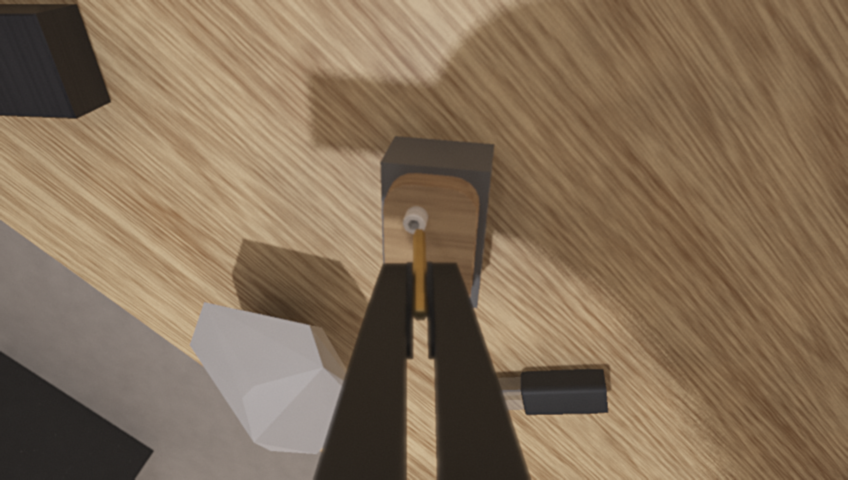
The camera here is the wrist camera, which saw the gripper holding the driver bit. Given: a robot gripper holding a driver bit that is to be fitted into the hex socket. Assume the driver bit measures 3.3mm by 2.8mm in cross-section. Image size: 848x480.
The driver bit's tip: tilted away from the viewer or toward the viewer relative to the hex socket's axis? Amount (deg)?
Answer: away, 7.8°

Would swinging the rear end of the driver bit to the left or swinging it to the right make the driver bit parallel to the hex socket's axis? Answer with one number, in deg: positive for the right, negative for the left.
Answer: -8.3

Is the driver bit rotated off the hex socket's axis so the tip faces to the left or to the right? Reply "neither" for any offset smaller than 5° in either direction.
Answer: left
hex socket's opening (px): [413, 225]
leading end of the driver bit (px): [419, 233]
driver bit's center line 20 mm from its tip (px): [419, 272]
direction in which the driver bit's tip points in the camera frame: [-0.01, -0.46, 0.89]
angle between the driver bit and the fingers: 20.8°
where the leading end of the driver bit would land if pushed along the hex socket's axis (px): [421, 225]
